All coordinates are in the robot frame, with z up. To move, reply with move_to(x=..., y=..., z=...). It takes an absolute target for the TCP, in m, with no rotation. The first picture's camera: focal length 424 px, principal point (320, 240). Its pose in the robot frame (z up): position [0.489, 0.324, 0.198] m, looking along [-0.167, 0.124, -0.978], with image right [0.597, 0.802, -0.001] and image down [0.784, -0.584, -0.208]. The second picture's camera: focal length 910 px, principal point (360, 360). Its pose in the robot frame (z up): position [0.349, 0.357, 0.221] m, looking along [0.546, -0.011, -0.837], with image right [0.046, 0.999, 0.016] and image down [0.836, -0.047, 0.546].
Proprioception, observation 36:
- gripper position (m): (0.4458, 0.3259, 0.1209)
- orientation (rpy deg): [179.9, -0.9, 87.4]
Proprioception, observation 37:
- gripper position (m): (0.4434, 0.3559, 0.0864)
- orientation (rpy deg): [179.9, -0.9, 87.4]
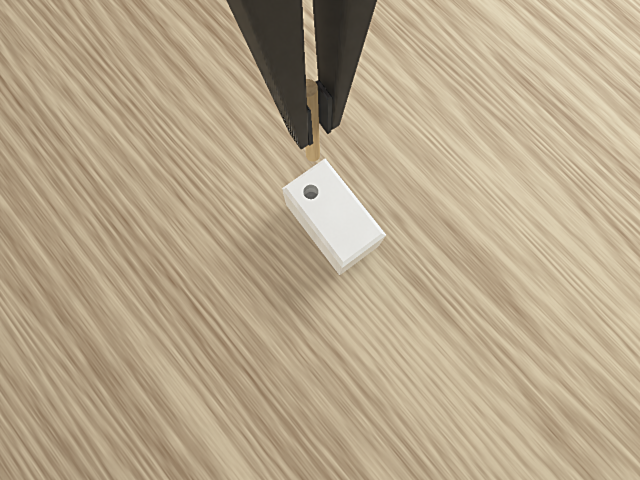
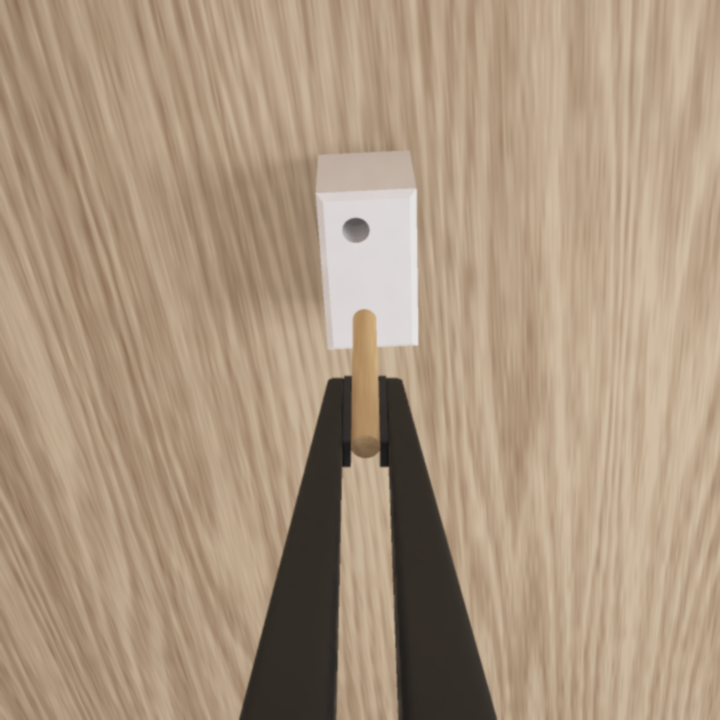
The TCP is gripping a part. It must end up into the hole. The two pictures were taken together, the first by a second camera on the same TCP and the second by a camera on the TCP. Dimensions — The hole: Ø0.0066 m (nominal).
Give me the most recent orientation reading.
[179.9, -0.9, 87.4]
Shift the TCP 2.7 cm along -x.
move_to(x=0.4164, y=0.3559, z=0.0864)
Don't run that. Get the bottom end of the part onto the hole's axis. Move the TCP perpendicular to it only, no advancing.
move_to(x=0.4423, y=0.3547, z=0.0864)
